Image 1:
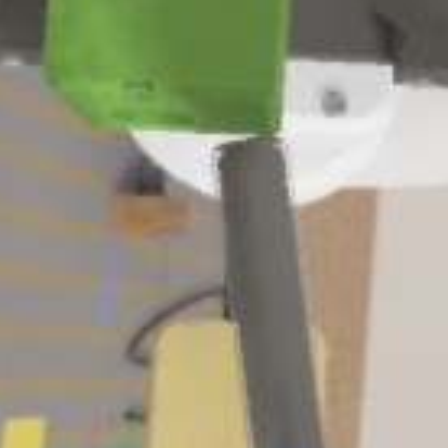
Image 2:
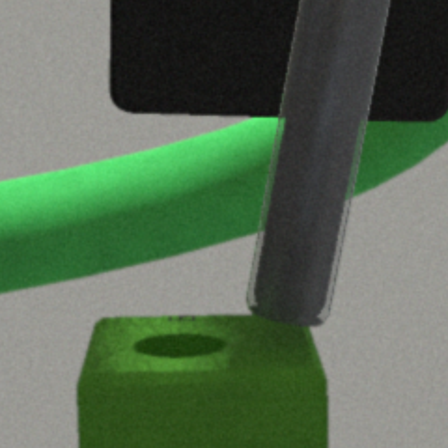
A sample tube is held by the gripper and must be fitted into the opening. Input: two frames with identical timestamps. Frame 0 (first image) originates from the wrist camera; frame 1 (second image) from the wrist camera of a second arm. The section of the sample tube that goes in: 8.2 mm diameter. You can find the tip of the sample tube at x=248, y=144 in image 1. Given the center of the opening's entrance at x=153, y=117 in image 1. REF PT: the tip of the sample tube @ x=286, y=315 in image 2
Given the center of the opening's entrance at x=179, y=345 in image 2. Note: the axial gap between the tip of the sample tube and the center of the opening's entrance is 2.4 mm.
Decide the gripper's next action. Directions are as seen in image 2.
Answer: Tilt the sample tube's tail end 11.1° left, pivoting on its tip. Shift the sample tube 10 mm left and 1 mm closer to the camera. Then guide it straight in.
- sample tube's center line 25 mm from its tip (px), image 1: x=280, y=387
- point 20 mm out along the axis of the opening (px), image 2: x=174, y=137
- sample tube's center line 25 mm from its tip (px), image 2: x=333, y=58
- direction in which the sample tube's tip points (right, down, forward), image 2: [-0.17, 0.98, 0.12]
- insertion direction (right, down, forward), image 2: [0.02, 0.99, 0.13]
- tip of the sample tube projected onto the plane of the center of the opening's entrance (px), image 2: x=286, y=340
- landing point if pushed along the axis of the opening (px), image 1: x=250, y=120
